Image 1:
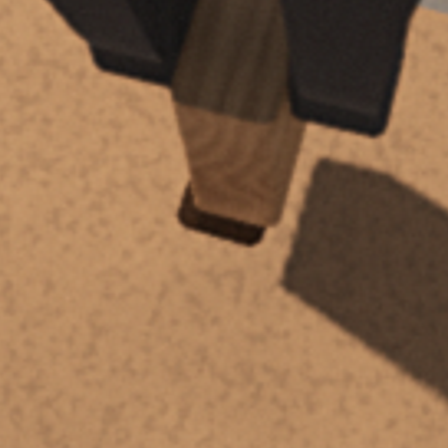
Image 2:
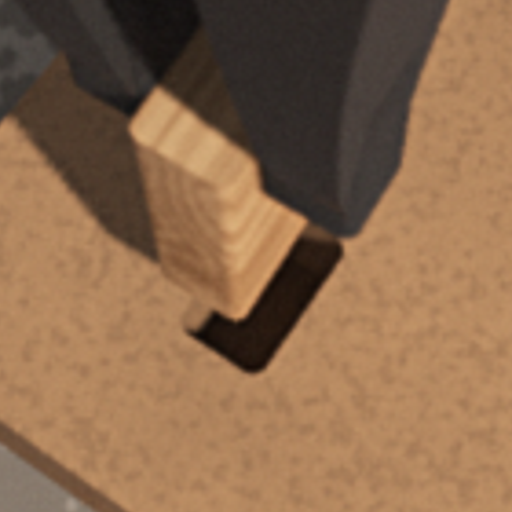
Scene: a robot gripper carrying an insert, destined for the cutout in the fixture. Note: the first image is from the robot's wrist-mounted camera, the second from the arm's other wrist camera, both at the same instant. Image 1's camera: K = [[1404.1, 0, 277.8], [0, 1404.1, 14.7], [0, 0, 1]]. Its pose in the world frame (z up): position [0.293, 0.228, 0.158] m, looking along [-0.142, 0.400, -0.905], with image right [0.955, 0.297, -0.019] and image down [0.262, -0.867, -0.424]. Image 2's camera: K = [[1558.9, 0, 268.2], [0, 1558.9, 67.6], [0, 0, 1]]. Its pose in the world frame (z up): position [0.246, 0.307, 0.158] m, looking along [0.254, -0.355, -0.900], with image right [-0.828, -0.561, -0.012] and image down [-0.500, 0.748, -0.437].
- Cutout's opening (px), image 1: (239,168)
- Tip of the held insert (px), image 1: (255,148)
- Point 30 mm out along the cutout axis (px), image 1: (223,51)
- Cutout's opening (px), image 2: (263,285)

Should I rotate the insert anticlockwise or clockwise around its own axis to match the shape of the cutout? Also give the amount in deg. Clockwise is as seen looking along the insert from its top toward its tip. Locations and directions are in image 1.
2.2° clockwise

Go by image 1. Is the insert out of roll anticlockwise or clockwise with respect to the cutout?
Anticlockwise

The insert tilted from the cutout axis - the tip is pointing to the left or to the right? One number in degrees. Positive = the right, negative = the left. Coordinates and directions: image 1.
-0.3
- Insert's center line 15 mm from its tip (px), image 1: (250,92)
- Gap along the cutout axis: 9.6 mm
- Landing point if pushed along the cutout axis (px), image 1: (258,180)
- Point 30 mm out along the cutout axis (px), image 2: (256,159)

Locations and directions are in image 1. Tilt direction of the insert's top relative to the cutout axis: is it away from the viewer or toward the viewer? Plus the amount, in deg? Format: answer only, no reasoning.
1.1° toward

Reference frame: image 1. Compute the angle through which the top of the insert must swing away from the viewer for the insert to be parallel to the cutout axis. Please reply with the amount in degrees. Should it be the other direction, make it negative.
1.1

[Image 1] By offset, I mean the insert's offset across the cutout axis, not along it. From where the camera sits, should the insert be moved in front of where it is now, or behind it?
behind

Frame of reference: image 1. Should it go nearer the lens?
No
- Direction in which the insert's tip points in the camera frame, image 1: [0.01, 0.41, 0.91]
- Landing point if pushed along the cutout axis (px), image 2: (246,266)
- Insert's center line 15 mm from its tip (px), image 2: (238,160)
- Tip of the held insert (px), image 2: (243,230)
